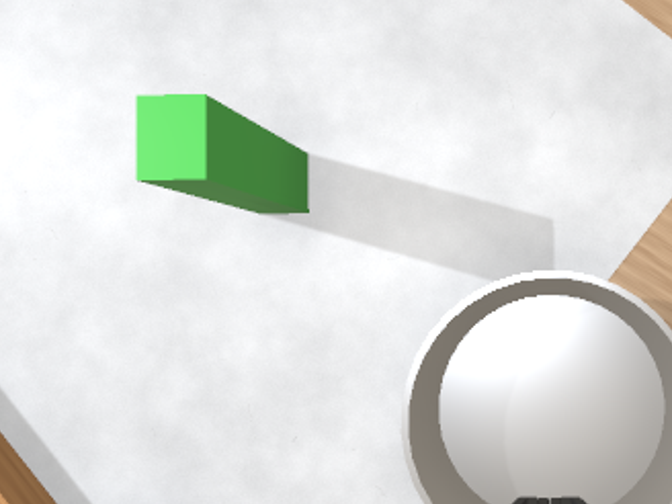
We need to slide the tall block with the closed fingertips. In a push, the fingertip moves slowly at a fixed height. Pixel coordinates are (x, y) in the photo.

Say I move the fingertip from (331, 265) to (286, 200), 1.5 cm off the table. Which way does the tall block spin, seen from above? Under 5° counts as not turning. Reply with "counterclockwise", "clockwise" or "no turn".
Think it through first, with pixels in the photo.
In the photo, it goes mostly up.
The center of mass is at (237, 164). Projected to the push's height, it's at (271, 178).
The push's line passes through the center of mass.
Pushing up, through the center of mass, slides it with almost no turn.
Answer: no turn
